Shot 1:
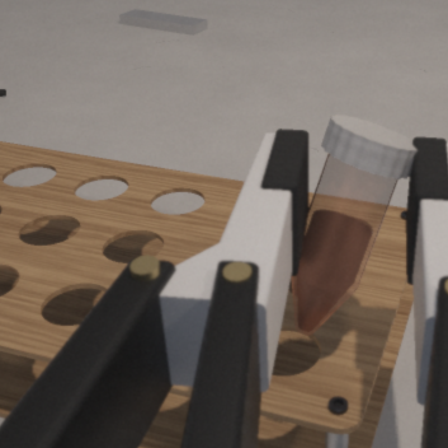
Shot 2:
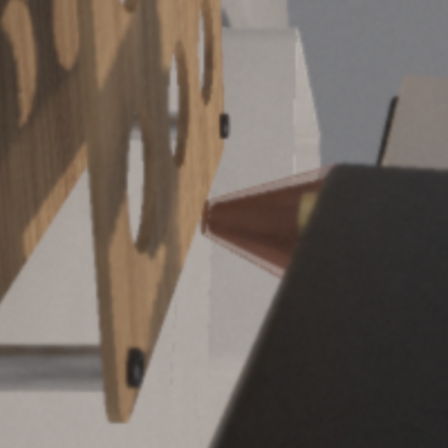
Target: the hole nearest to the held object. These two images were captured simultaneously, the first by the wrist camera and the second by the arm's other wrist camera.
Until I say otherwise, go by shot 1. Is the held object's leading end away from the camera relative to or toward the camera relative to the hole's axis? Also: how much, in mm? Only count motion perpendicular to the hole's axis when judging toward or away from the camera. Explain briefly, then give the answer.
Shot 1: tip at (304, 330), hole at (284, 349)
Shot 2: tip at (204, 217), hole at (143, 177)
Let g be the gap along the axis, d the offset away from shot 1's camera, and s the offset to the right in shot 1
s ≈ 4.5 mm
In shot 1 it looks 4.1 mm out along the axis: 0.76 g + 0.65 d - 0.01 s = 4.1
In shot 2 it looks 6.9 mm out along the axis: 0.98 g + 0.14 d + 0.11 s = 6.9
Solving: g = 6.8 mm, d = -1.5 mm
=> 1.5 mm toward
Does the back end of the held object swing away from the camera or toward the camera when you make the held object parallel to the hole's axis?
toward
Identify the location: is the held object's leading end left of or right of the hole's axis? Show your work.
Tip at (304, 330), hole at (284, 349)
Gap along the axis ≈ 6.7 mm
Pushed straight in, it lands at (303, 354)
Its miss has a component of 19.4 px right
Scale that way ≈ 4.32 px/mm
Offset = 19.4 / 4.32 = 4.5 mm
=> right
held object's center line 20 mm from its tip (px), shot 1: (332, 251)
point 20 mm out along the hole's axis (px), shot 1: (284, 277)
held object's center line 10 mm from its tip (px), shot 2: (289, 227)
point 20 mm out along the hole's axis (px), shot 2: (321, 178)
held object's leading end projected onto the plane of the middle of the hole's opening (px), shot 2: (145, 217)
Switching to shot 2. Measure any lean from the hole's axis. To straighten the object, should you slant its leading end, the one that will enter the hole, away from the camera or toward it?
away
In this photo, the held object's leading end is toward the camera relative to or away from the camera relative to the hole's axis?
away
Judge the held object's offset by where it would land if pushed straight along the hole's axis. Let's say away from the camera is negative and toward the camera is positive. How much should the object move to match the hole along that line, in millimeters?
+1.7 mm
